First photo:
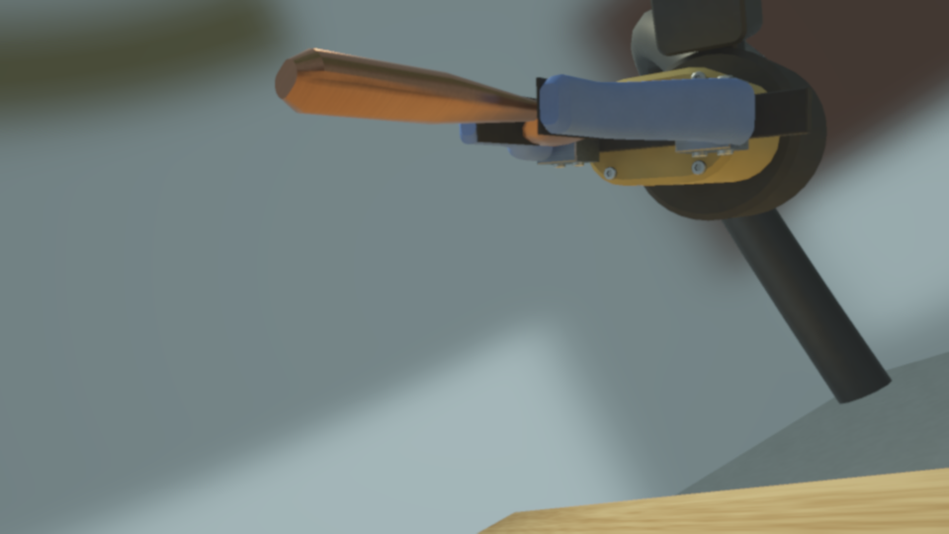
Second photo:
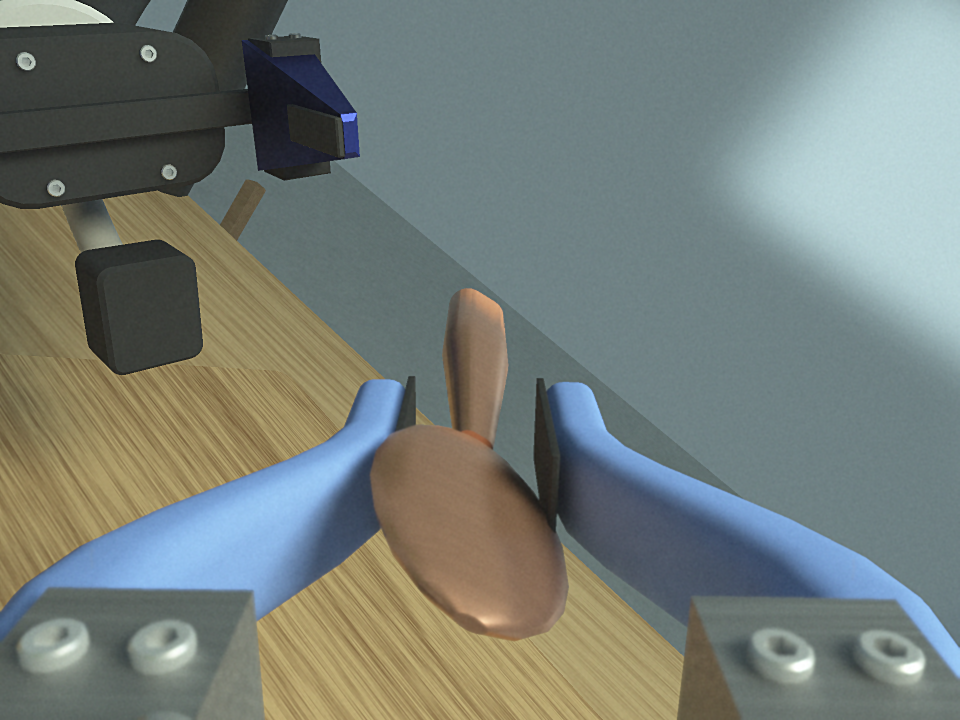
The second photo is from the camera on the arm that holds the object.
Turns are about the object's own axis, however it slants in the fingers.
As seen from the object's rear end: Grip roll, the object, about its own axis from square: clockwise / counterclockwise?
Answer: Clockwise
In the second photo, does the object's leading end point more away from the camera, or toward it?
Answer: Away
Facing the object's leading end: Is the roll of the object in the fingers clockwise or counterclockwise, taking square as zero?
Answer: Counterclockwise
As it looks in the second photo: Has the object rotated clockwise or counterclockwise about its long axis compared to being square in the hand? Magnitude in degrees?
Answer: Clockwise, 32 deg
